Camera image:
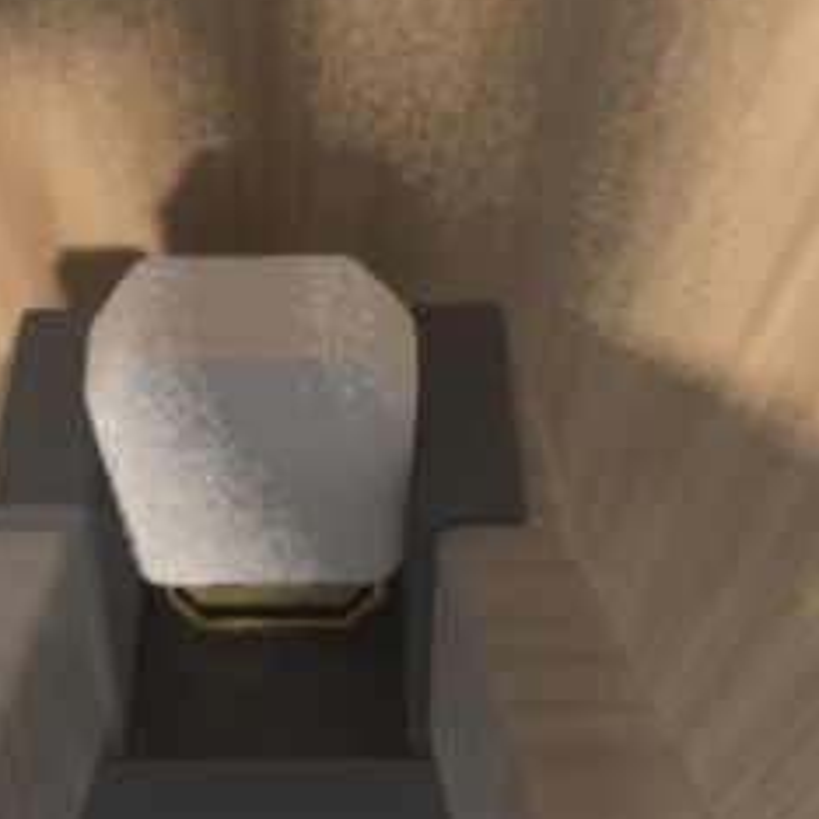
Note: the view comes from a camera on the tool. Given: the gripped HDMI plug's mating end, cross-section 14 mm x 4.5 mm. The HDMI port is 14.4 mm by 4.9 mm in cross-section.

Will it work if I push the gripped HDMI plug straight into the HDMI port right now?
Yes. It's lined up and straight, so push it straight in.
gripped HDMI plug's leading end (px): (273, 574)
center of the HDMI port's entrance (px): (274, 586)
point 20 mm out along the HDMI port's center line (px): (263, 473)
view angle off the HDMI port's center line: 20.3°
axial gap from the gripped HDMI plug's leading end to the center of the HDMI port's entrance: 2.3 mm
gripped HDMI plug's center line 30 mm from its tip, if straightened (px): (254, 384)
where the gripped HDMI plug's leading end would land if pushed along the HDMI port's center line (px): (274, 585)
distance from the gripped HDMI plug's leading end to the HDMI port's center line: 0.1 mm
